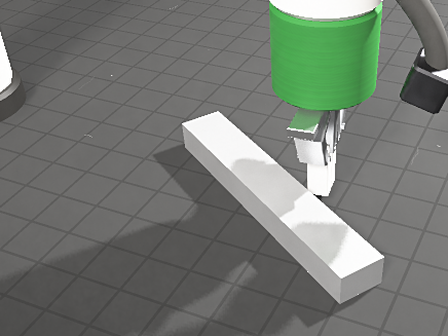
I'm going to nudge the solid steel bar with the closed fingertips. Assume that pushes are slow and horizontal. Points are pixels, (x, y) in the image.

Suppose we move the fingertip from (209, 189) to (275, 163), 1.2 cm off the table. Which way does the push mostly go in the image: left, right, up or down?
right

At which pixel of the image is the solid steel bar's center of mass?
(270, 194)

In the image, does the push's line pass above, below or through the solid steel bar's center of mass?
Above it

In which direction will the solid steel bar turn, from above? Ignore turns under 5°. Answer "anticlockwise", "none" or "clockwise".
clockwise
